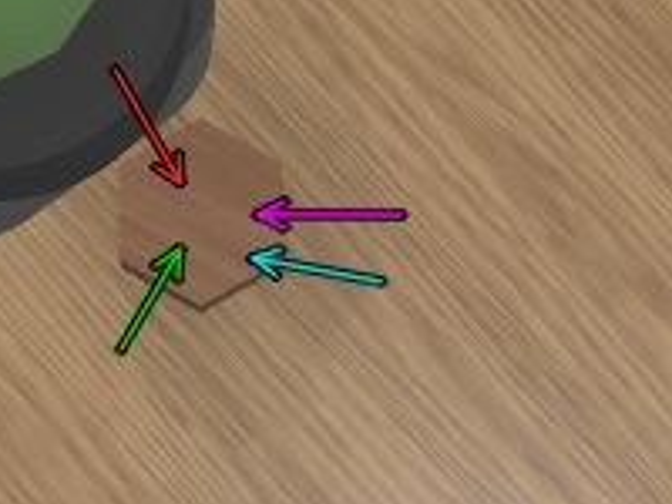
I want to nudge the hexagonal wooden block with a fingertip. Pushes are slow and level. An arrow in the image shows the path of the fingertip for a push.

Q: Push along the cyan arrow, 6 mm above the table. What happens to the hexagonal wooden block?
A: It slides, and turns clockwise by about 15° (seen from above).
